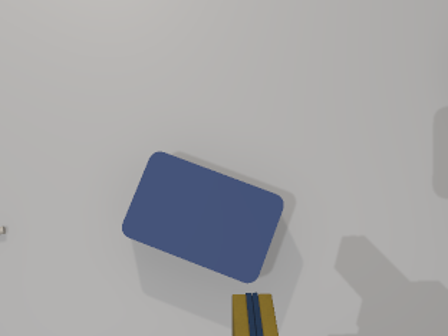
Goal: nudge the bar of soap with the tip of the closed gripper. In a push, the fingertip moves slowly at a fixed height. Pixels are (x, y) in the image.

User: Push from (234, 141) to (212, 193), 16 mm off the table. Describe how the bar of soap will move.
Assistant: It slides along with almost no turn.

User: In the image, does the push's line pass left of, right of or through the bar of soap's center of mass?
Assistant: Through it

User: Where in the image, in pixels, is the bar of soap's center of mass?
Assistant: (203, 218)
